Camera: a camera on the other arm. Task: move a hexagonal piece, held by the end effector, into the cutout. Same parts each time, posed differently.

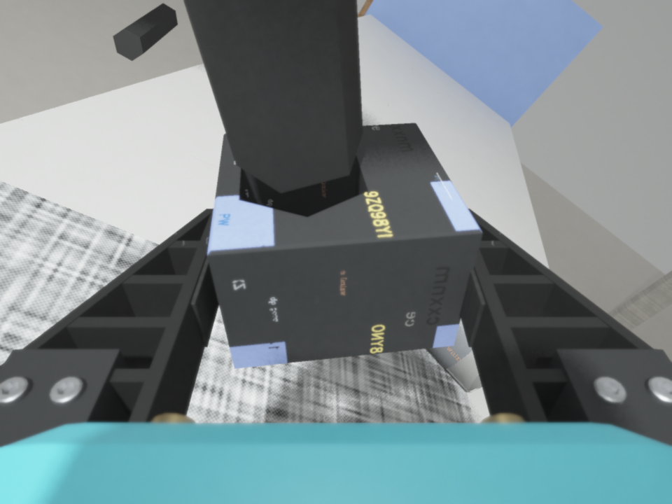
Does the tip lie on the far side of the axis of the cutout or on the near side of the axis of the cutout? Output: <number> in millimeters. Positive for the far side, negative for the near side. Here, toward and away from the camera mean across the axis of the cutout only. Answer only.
2.0
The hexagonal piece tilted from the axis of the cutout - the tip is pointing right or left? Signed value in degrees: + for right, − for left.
6
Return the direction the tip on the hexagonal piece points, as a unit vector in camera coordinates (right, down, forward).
[0.08, 0.64, 0.77]
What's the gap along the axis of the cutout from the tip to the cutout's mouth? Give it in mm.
5.6 mm

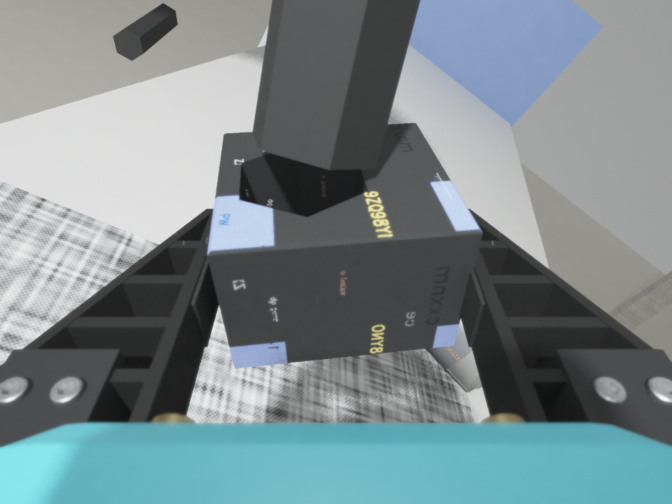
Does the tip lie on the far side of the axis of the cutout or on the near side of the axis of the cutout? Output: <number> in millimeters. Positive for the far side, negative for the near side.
1.6
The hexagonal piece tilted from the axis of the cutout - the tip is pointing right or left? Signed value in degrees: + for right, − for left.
-14
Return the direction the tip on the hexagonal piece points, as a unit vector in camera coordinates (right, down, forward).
[-0.22, 0.89, 0.39]
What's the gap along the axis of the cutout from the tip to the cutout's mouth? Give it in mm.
5.1 mm

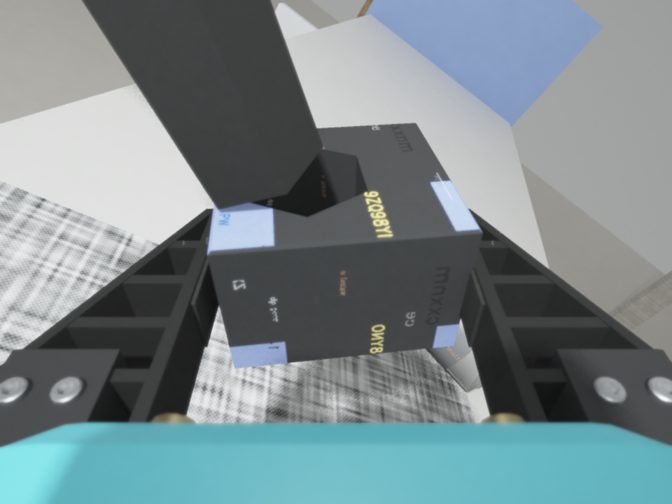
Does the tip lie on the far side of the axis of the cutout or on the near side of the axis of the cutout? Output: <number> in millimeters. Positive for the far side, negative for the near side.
-1.4
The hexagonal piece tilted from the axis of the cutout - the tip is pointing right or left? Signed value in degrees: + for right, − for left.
17
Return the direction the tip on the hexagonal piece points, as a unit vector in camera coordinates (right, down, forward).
[0.27, 0.64, 0.72]
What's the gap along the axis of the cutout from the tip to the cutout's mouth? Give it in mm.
4.8 mm

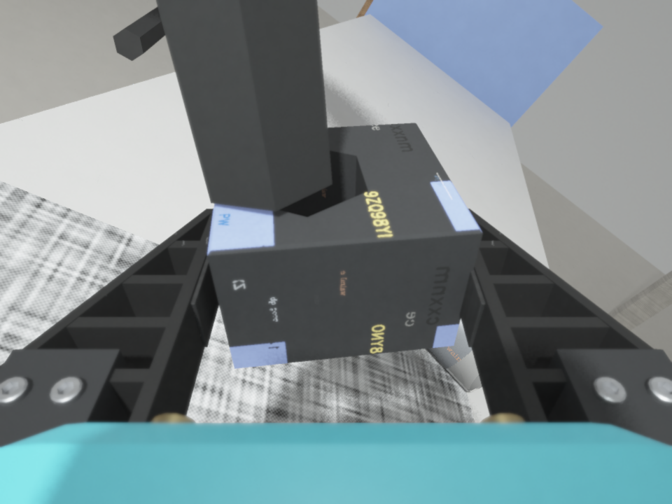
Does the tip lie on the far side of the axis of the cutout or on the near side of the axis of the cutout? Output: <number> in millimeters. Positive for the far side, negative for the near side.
-1.8
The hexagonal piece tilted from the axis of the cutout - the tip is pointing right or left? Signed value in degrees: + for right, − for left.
3
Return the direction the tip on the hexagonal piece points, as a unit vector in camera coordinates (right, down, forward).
[0.07, 0.79, 0.60]
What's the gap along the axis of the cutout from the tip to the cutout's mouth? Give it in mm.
1.3 mm

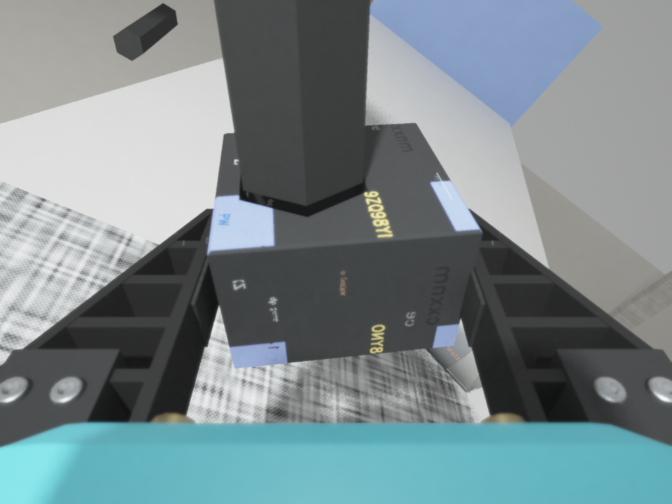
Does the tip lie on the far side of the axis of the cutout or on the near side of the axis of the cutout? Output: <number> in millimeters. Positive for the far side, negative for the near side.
0.0
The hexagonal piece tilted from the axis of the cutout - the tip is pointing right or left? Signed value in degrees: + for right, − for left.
0
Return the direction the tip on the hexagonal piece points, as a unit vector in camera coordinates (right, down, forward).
[0.00, 0.76, 0.65]
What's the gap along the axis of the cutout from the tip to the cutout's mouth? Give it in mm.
1.8 mm

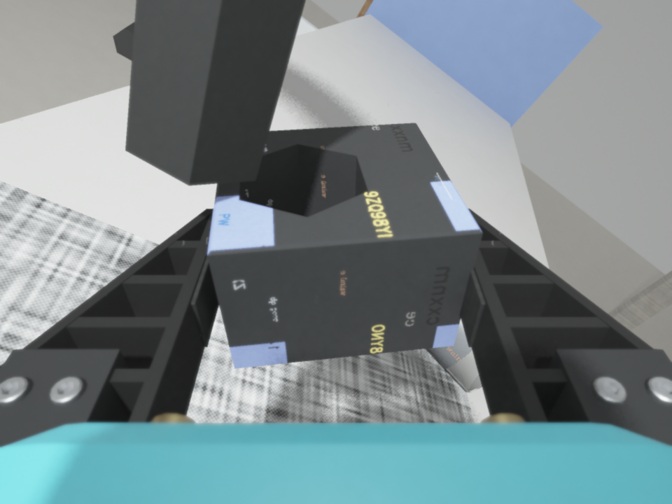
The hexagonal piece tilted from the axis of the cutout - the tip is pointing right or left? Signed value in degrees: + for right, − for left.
-20
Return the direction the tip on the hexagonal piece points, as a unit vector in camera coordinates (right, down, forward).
[-0.34, 0.74, 0.58]
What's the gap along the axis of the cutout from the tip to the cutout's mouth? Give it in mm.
7.4 mm

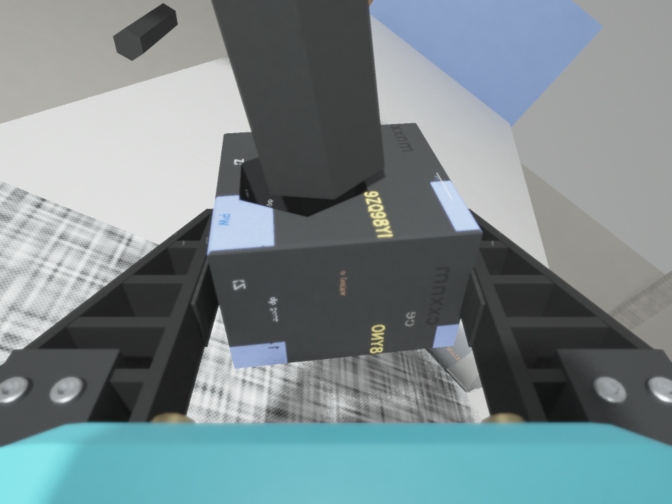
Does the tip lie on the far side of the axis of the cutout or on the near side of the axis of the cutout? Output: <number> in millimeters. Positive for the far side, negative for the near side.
1.4
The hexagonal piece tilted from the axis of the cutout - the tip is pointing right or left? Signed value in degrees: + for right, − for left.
9
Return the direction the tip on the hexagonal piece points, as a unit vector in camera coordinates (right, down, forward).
[0.15, 0.73, 0.66]
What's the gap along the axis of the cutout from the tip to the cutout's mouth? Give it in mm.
2.0 mm

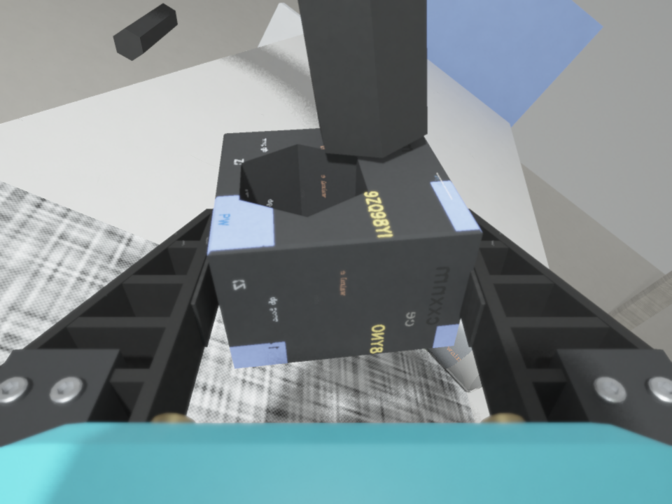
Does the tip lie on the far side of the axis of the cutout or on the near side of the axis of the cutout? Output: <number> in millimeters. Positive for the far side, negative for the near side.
18.1
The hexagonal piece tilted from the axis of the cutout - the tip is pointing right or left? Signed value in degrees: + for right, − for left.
8
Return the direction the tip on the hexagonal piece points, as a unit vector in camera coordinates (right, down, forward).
[0.13, 0.75, 0.65]
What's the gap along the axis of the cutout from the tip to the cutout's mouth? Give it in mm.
2.1 mm
